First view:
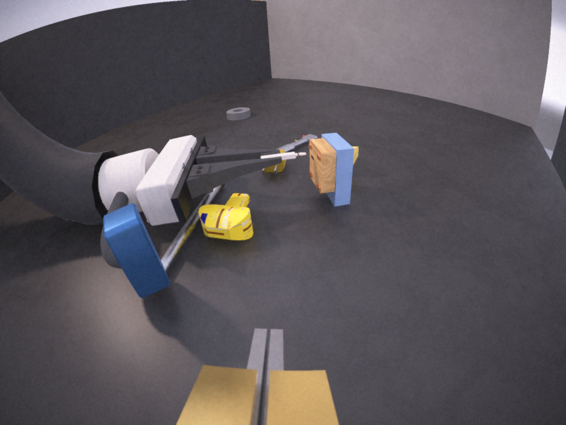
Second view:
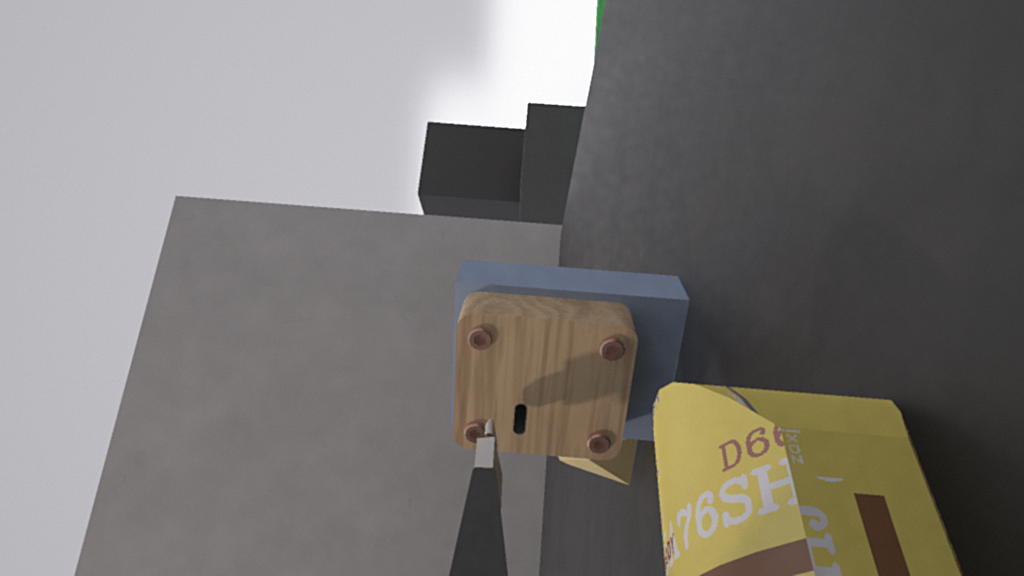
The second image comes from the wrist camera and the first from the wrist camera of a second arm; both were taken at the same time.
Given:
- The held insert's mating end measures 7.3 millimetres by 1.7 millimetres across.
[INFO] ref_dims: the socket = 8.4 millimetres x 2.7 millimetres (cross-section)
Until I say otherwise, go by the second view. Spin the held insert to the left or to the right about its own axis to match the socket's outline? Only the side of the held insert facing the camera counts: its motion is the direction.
right
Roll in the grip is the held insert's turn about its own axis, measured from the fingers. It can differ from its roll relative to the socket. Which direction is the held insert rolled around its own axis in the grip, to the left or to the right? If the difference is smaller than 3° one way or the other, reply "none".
left
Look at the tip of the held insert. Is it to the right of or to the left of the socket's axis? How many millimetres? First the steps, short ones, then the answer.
Tip at (492, 426), socket at (520, 419)
Gap along the axis ≈ 6.9 mm
Pushed straight in, it lands at (494, 408)
Its miss has a component of 26.6 px to the left
Scale that way ≈ 4.26 px/mm
Offset = 26.6 / 4.26 = 6.2 mm
So: left, 6.2 mm
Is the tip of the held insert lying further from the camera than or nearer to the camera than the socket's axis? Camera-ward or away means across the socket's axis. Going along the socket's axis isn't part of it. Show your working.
The second view: tip at (492, 426), socket at (520, 419)
The first view: tip at (305, 153), socket at (312, 157)
Let g be the gap along the axis, d the offset away from the second view's camera, and s the offset to the right in the second view
s ≈ -6.2 mm
In the second view it looks 1.9 mm out along the axis: 0.57 g + 0.82 d + 0.03 s = 1.9
In the first view it looks 5.4 mm out along the axis: 0.97 g + 0.23 d + 0.12 s = 5.4
Solving: g = 6.9 mm, d = -2.2 mm
So: nearer
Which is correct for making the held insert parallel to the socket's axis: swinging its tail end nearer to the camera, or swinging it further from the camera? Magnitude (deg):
nearer, 6°
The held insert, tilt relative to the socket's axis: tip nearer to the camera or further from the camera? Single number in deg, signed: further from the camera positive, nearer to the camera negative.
-6
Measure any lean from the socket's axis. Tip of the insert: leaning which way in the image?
Left
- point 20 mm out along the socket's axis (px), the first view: (291, 160)
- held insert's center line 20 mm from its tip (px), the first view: (283, 156)
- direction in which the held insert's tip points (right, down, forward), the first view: [0.99, -0.14, 0.02]
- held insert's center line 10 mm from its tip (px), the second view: (490, 458)
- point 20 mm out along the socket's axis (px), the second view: (516, 475)
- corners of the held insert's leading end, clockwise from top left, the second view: (488, 418), (492, 418), (496, 433), (491, 433)
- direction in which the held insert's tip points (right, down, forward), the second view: [0.02, -0.48, 0.87]
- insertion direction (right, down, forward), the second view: [0.05, -0.39, 0.92]
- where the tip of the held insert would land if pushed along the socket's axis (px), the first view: (313, 152)
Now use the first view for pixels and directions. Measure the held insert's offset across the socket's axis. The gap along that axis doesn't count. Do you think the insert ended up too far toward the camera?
Yes
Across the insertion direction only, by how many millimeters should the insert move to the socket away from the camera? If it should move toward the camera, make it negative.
+4.7 mm
